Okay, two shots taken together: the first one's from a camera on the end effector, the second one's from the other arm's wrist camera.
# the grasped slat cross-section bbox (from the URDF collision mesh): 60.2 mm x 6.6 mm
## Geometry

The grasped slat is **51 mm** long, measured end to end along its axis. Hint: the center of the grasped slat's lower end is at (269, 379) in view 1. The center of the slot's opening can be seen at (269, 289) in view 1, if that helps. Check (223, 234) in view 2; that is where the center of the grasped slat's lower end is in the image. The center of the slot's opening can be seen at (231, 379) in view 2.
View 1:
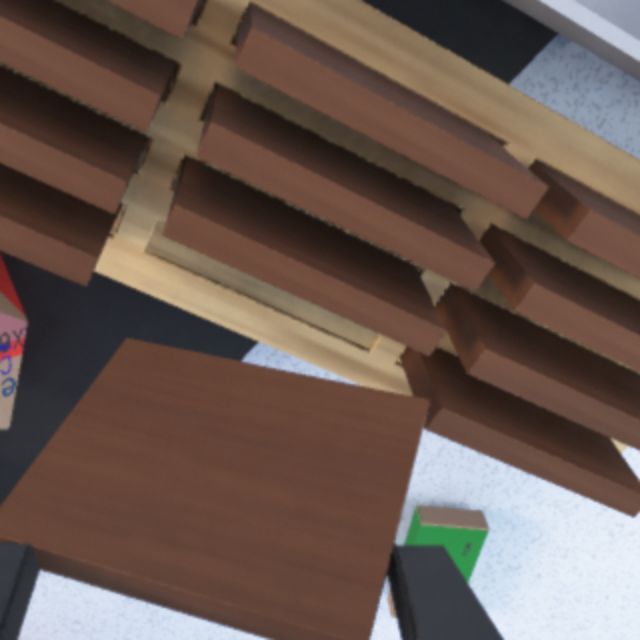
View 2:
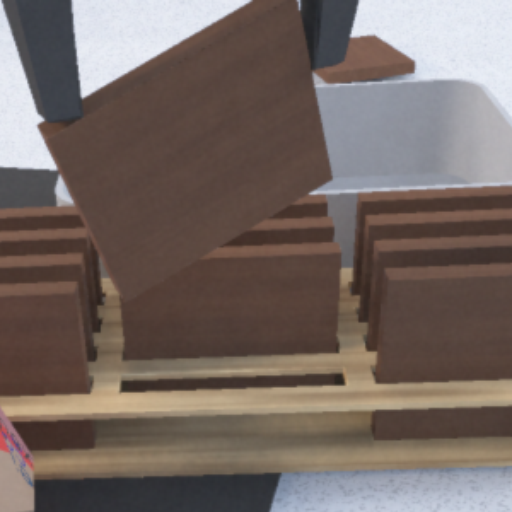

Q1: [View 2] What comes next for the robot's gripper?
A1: Tilt the grasped slat's back end 13° right and 18° to the far side, pivoting on its leading end. Twist it 25° clockwise, as seen from its back end. Shift the grasped slat 1.2 mm right. Then slide it straight in.
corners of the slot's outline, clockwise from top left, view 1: (157, 220), (387, 325), (370, 352), (143, 252)
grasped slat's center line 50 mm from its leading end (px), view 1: (165, 590)
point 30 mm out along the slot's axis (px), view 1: (272, 349)
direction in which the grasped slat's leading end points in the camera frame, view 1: [0.34, -0.66, 0.67]
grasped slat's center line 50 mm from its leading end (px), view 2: (167, 64)
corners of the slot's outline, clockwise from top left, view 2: (120, 375), (343, 367), (347, 384), (118, 392)
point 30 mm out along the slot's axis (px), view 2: (229, 283)
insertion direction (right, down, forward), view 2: [0.06, 0.81, 0.58]
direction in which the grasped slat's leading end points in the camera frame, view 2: [0.29, 0.57, 0.77]
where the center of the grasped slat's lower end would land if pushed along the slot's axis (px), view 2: (227, 379)
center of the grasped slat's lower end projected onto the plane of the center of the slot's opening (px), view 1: (265, 287)
